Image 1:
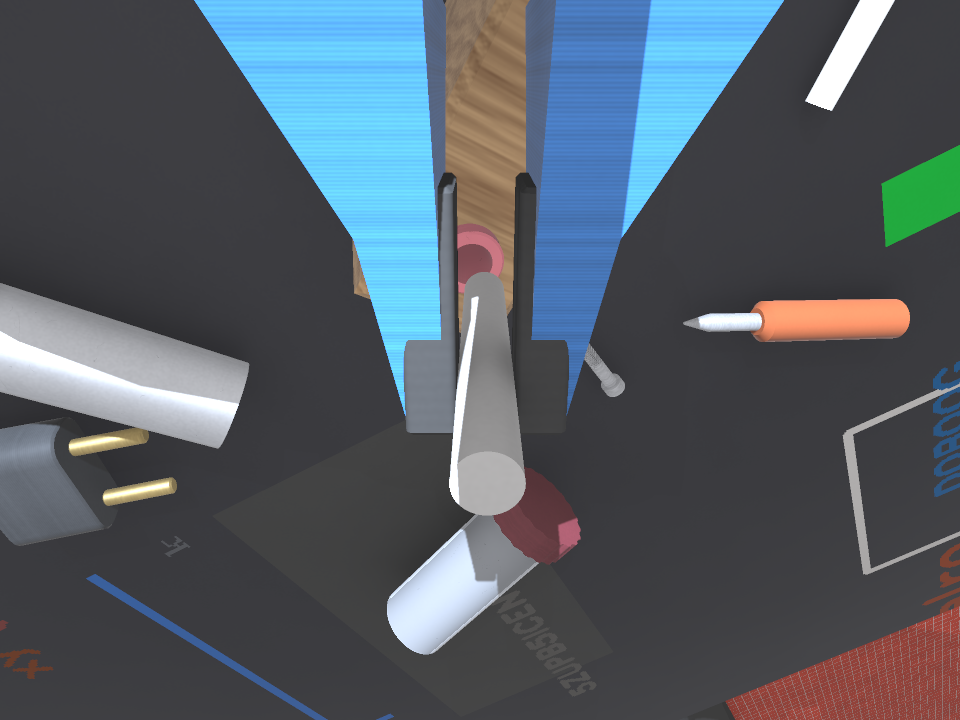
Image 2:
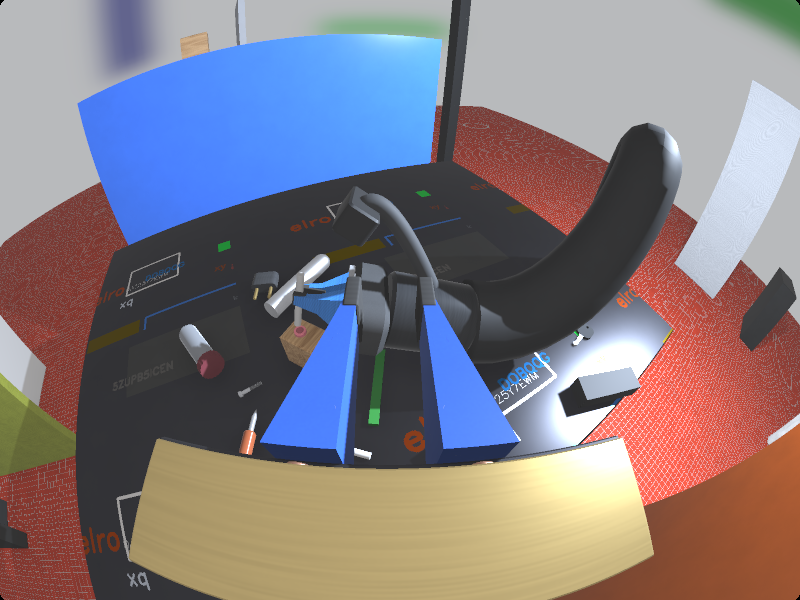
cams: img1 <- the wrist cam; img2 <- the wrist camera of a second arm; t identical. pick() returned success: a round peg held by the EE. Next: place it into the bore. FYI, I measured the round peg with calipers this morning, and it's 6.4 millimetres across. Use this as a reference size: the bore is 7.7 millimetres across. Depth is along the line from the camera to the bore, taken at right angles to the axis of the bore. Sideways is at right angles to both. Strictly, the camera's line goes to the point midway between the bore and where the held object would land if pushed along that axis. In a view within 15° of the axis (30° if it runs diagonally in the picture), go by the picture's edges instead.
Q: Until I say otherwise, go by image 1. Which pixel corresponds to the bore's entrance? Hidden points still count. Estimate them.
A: (470, 264)
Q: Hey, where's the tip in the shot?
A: (484, 291)
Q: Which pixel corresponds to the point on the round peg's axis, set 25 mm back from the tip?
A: (485, 351)
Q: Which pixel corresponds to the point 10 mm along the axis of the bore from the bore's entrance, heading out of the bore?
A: (480, 292)
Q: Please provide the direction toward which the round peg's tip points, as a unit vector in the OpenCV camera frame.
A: [0.00, -0.40, 0.92]
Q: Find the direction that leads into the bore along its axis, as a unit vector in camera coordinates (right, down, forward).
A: [-0.18, -0.57, 0.80]
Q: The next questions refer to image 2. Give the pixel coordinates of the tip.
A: (297, 324)
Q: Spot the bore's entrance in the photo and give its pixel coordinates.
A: (299, 330)
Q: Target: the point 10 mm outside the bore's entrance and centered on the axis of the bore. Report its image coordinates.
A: (297, 323)
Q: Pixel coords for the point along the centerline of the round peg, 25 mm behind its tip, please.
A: (298, 302)
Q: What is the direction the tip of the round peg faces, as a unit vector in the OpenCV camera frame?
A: [-0.24, 0.80, 0.56]
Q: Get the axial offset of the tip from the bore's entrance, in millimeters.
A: 9.5
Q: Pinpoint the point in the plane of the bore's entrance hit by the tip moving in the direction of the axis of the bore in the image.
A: (299, 330)
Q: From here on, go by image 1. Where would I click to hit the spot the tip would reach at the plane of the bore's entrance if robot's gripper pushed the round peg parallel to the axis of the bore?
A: (474, 264)
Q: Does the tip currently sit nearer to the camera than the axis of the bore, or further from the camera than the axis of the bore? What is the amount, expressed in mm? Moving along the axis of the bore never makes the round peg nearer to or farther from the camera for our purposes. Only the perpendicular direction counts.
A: 0.3 mm further
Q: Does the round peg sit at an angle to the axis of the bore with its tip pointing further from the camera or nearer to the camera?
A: Further
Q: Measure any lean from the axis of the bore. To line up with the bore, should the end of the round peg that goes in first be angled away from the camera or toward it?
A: toward
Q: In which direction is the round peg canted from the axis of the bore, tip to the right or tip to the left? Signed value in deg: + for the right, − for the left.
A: 6
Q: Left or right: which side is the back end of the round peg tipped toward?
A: Left
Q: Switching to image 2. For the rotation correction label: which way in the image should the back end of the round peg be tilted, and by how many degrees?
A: Left, 15°
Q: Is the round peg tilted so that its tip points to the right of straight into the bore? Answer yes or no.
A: no
